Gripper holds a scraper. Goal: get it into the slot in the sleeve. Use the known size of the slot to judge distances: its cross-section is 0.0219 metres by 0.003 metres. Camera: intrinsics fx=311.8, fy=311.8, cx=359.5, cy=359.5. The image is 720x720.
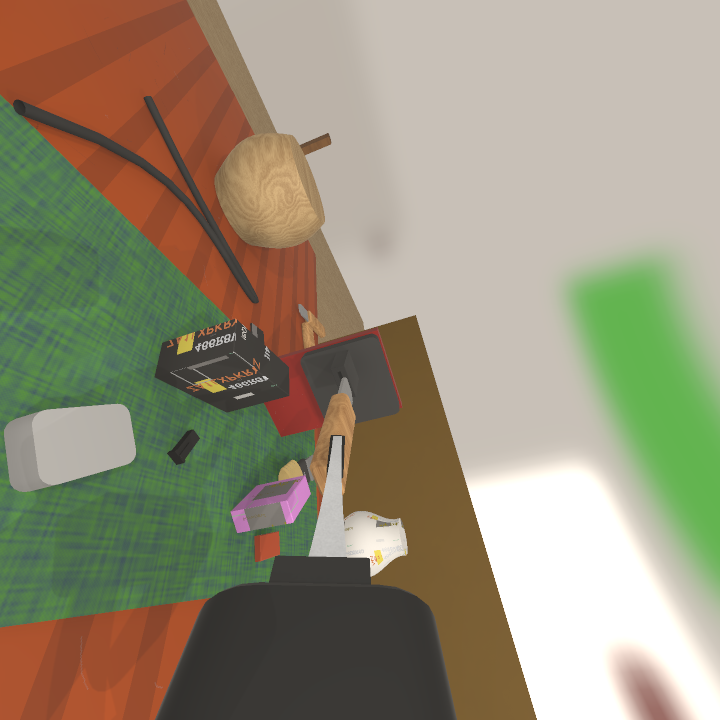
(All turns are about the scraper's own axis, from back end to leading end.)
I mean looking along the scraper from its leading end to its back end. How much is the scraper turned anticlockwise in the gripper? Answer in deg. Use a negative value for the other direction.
-20
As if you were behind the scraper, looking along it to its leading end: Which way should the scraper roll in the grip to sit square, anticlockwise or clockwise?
Clockwise
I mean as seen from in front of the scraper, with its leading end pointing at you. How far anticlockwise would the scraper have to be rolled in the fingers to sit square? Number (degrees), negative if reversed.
20
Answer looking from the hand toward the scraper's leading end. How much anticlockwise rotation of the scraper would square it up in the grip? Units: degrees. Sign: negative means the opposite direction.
-20
